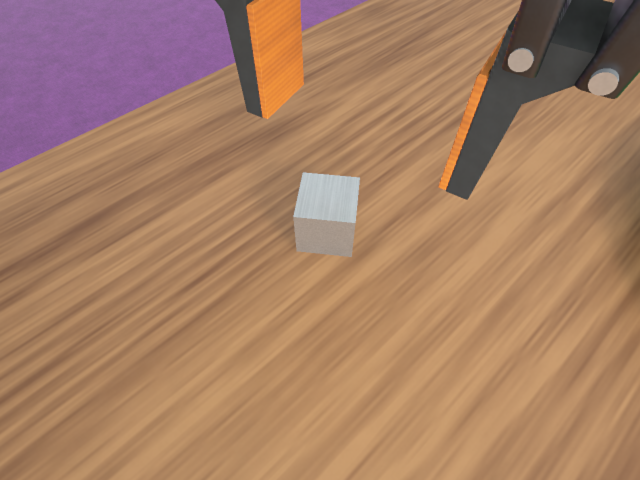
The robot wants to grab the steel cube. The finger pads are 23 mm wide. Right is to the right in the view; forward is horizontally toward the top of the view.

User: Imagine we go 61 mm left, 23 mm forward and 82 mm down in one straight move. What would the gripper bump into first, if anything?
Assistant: The steel cube
